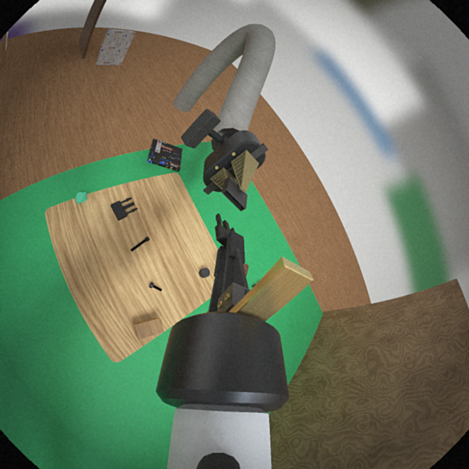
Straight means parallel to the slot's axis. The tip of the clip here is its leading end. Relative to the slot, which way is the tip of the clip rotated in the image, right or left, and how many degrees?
Left, 13 degrees
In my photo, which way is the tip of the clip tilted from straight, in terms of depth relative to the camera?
Away from the camera
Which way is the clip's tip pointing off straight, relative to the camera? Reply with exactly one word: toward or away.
away
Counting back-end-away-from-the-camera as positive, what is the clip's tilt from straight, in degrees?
-15 degrees
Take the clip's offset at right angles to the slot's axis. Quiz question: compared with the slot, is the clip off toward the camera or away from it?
Away from it
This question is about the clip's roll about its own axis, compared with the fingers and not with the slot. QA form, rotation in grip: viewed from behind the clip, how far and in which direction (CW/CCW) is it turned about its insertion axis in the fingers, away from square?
21° CW
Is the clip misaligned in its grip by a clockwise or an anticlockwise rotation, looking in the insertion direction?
Clockwise
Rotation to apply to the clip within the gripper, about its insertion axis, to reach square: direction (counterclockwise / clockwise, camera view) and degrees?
counterclockwise, 21°
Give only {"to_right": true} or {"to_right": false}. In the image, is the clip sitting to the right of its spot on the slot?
{"to_right": false}
